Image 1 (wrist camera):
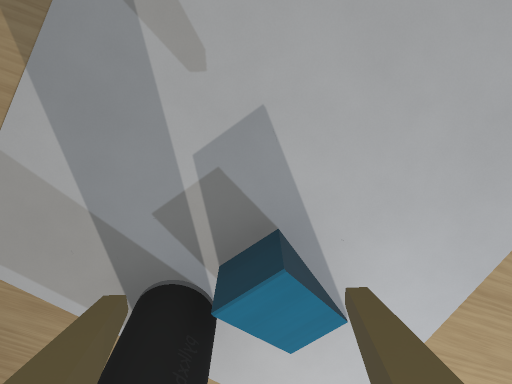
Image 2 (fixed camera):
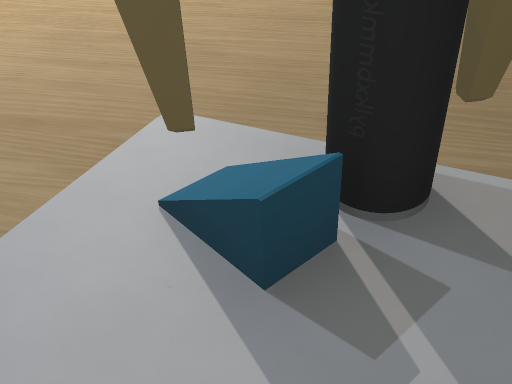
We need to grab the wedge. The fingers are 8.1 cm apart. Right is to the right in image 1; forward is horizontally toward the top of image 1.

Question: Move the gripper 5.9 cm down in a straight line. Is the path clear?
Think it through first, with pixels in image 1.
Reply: Path of the gripper's tip: (235, 298) to (241, 230)
Height above the table: 8.5 cm to 2.6 cm
Nothing is in the way.
Answer: Yes
